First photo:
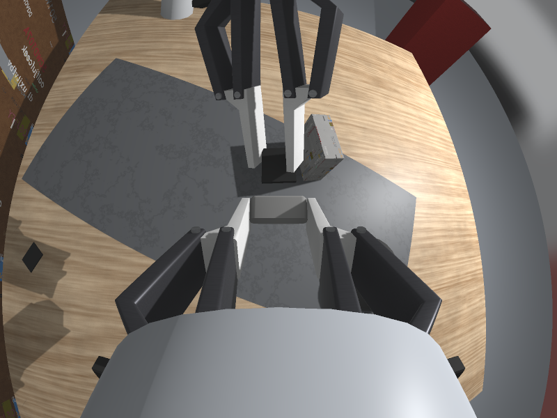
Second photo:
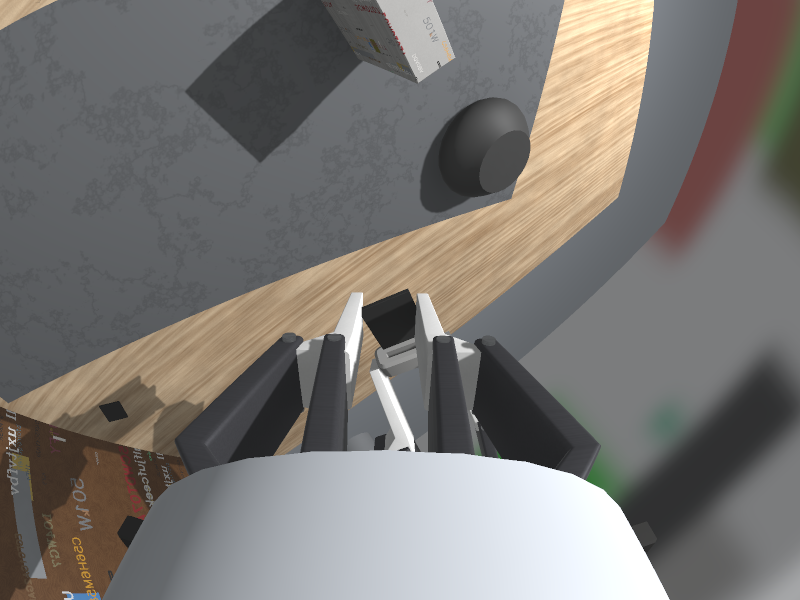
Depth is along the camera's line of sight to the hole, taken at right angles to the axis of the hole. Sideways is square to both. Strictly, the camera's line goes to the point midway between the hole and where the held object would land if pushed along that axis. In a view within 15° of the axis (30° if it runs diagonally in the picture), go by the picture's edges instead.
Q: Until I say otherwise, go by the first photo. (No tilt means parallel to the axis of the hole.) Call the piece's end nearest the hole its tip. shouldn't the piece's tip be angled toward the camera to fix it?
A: no
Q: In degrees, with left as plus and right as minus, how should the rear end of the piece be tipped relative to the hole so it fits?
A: -2°
